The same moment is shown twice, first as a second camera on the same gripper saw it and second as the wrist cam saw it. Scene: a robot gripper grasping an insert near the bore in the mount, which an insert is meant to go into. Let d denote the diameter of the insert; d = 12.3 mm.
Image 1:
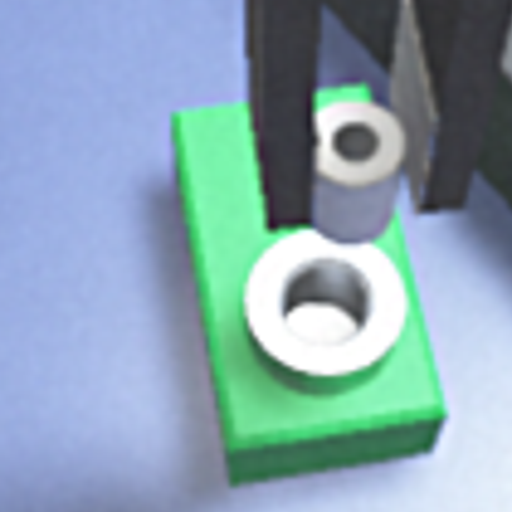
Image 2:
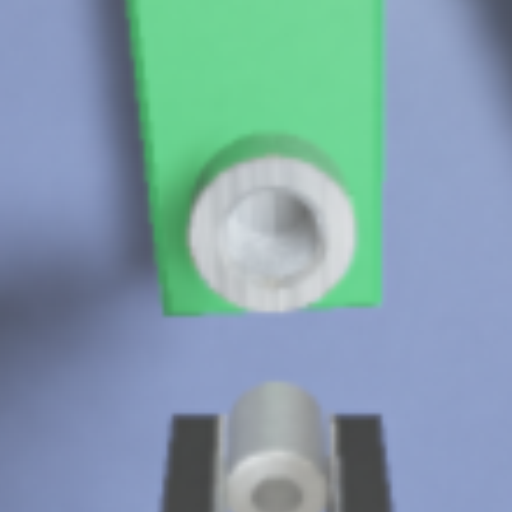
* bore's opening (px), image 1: (325, 299)
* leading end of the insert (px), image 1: (348, 208)
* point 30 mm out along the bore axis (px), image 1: (339, 206)
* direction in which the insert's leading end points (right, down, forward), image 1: [0.01, 0.41, 0.91]
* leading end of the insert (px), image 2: (276, 422)
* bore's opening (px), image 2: (272, 239)
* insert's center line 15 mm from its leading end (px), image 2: (276, 491)
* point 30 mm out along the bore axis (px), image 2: (278, 335)
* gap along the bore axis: 40.9 mm
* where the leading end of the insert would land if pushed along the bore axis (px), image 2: (269, 278)
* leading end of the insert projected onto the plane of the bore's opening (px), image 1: (328, 336)
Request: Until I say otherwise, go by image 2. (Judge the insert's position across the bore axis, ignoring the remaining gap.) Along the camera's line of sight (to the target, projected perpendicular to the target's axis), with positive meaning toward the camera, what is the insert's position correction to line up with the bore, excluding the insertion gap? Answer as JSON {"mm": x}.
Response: {"mm": 6.6}
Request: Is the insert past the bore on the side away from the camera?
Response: Yes
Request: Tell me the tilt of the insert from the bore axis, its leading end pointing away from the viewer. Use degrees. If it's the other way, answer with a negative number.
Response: 0
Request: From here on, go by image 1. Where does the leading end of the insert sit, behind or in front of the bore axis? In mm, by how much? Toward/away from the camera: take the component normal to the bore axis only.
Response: in front, 6.5 mm
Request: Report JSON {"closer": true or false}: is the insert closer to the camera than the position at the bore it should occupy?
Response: {"closer": true}
